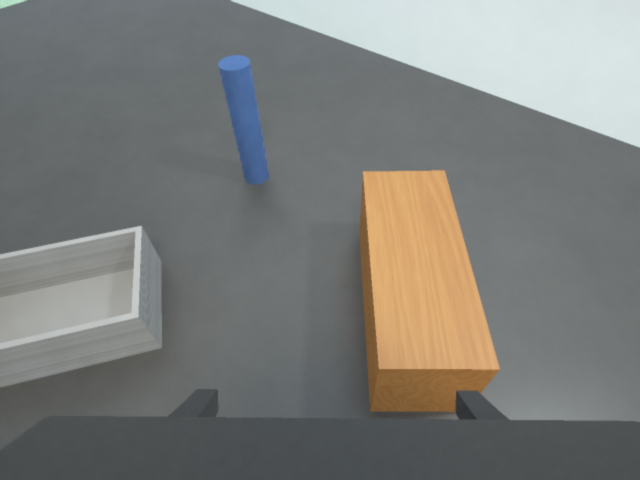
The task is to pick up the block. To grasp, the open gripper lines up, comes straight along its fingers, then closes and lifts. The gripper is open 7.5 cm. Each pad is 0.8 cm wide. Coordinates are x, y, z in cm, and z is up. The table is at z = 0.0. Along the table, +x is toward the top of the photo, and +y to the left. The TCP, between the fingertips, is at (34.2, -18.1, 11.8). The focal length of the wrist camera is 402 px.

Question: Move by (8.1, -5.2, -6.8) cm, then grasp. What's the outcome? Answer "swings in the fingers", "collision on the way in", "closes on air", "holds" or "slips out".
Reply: holds

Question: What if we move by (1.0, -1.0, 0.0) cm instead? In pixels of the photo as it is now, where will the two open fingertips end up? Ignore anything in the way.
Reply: (253, 368) and (480, 369)

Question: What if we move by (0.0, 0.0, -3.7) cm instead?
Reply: (239, 431) and (433, 433)

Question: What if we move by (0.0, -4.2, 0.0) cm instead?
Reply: (350, 398) and (592, 399)

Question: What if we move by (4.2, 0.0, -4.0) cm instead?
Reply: (252, 335) and (415, 335)

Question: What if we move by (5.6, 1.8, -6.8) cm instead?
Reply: (230, 336) and (370, 336)

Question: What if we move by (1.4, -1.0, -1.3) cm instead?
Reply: (259, 371) and (467, 372)

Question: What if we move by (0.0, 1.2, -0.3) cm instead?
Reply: (183, 402) and (416, 404)

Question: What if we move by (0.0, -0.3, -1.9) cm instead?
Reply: (238, 417) and (452, 419)
